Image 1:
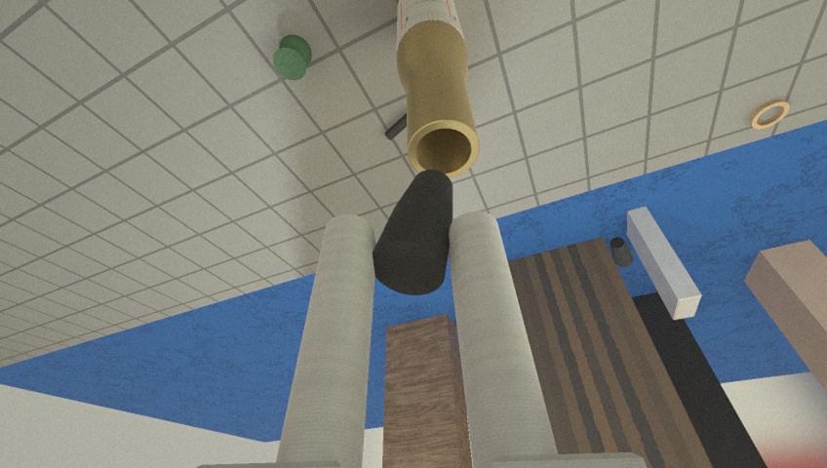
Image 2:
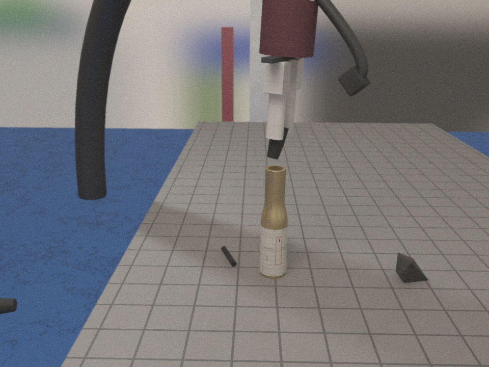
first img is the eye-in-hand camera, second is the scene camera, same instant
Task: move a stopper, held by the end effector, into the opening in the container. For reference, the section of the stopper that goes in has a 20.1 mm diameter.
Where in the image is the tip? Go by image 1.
[432, 187]

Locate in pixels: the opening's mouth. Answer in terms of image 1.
[443, 152]

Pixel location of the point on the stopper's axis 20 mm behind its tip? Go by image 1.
[422, 220]

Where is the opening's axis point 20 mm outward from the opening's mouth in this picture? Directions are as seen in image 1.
[447, 189]

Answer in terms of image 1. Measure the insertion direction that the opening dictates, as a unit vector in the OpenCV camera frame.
[-0.02, -0.76, 0.64]

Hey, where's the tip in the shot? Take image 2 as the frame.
[272, 157]

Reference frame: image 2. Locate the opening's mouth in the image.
[275, 168]

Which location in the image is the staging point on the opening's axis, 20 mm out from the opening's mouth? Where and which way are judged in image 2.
[275, 153]

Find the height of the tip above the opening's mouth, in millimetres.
12.1

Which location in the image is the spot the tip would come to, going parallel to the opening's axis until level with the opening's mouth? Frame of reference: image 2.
[272, 166]

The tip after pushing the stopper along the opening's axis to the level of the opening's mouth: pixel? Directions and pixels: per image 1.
[430, 166]

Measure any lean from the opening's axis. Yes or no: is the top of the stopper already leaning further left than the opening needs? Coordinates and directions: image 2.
no

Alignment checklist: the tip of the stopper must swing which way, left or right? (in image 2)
right

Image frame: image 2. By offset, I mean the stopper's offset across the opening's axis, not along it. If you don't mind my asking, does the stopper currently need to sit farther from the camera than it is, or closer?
closer

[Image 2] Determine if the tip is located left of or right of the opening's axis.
left

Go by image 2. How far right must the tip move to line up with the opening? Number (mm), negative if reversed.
4.4

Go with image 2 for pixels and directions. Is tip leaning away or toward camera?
toward

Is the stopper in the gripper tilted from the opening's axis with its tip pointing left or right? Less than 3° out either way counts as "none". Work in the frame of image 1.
right

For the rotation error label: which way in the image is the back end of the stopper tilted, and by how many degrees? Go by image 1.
Left, 12°
